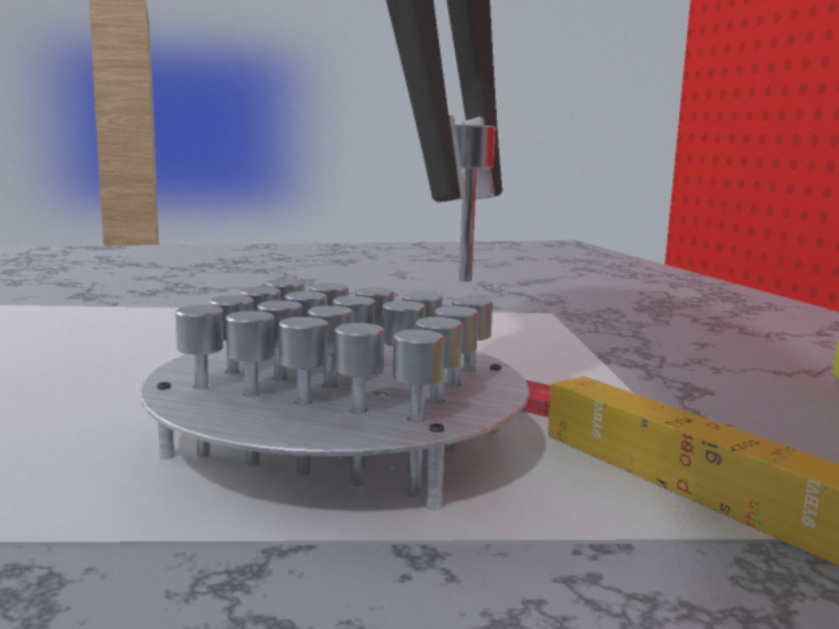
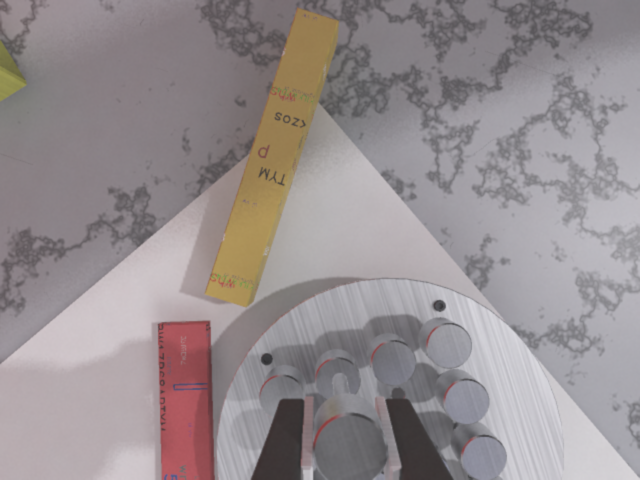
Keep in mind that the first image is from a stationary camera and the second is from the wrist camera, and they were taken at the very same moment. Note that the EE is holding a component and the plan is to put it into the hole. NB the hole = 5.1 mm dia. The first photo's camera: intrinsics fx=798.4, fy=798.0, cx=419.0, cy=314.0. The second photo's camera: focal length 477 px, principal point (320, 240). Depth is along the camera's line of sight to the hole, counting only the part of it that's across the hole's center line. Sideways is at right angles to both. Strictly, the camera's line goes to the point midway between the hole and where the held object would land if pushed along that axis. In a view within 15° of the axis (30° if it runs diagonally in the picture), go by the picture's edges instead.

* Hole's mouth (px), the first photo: (381, 392)
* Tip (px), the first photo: (465, 280)
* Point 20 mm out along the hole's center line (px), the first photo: (383, 335)
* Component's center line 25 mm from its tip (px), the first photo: (468, 207)
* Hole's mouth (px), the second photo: (397, 394)
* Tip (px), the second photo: (339, 380)
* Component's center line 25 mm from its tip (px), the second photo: (343, 407)
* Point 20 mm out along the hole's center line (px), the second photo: (407, 412)
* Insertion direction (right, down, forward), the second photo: [0.00, 0.02, 1.00]
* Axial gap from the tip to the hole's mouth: 37.9 mm
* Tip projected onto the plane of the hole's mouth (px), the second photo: (335, 353)
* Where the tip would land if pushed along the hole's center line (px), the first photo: (460, 386)
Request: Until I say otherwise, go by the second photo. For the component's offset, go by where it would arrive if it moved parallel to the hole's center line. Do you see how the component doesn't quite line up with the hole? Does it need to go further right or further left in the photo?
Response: It needs to go further right.
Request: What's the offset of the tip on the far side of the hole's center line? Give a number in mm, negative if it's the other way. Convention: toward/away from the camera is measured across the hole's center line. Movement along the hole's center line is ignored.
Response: -23.5
